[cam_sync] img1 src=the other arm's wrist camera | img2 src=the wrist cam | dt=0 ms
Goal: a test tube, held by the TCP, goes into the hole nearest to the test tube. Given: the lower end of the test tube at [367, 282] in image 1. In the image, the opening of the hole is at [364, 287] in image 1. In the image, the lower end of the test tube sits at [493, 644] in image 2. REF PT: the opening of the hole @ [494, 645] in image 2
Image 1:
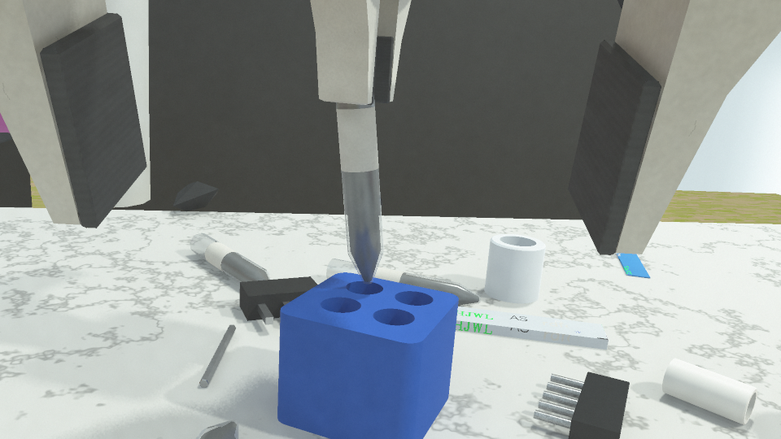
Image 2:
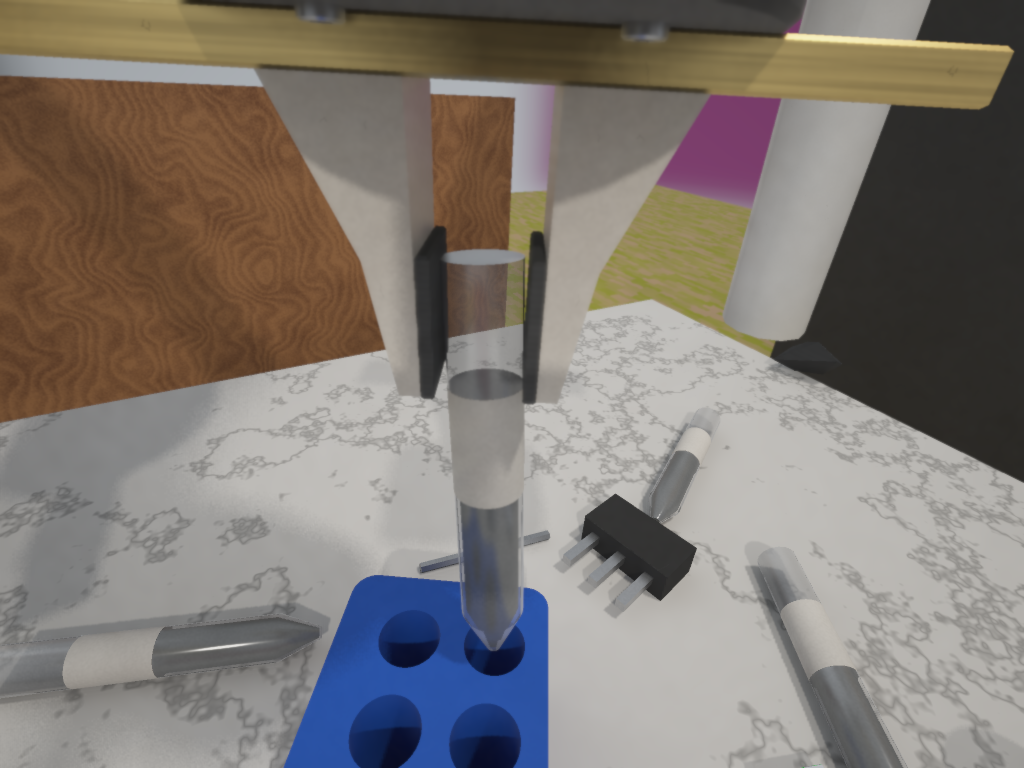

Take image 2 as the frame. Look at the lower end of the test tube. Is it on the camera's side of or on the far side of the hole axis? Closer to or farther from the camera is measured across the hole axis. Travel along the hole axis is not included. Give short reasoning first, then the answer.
Image 2: tip at [493, 644], hole at [494, 645]
Image 1: tip at [367, 282], hole at [364, 287]
Let g be the gap along the axis, d the offset away from image 2's camera, and s the offset to the right in image 2
s ≈ -0.2 mm
In image 2 it looks 0.1 mm out along the axis: 0.52 g + 0.85 d = 0.1
In image 1 it looks 2.0 mm out along the axis: 0.94 g + 0.12 d + 0.33 s = 2.0
Solving: g = 2.4 mm, d = -1.3 mm
=> Camera's side
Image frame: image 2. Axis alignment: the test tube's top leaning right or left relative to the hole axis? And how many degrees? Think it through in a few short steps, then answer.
Tip at [493, 644]
50 mm back along its center line: [488, 460]
If it were straight, that would be at [501, 479]
The difference has a component of 15.1 px left
At about 5.42 px/mm, that's 15.1 / 5.42 = 2.8 mm
Its top leans asin(2.8 / 50) = 3° that way, so its tip points right
=> Left, 3 degrees
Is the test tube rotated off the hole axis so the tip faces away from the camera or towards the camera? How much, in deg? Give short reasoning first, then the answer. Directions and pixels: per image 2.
If it were straight, the test tube would be seen about 32° from end-on
It's seen about 38° from end-on
Its top leans 38 - 32 = 6° away from the camera, so its tip points towards the camera
=> Towards, 6 degrees
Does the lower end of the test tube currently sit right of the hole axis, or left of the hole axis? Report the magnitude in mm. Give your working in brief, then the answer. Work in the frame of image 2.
Tip at [493, 644], hole at [494, 645]
Gap along the axis ≈ 2.4 mm
Pushed straight in, it lands at [493, 650]
Its miss has a component of 1.0 px left
Scale that way ≈ 4.27 px/mm
Offset = 1.0 / 4.27 = 0.2 mm
=> Left, 0.2 mm
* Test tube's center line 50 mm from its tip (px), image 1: [358, 152]
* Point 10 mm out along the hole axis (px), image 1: [366, 262]
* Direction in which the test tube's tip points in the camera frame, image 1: [0.06, 0.96, 0.26]
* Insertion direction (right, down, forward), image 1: [-0.07, 0.97, 0.24]
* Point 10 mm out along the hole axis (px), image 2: [496, 618]
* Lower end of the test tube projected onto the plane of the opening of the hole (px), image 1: [367, 288]
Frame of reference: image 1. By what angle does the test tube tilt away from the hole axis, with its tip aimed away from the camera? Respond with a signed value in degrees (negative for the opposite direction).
1
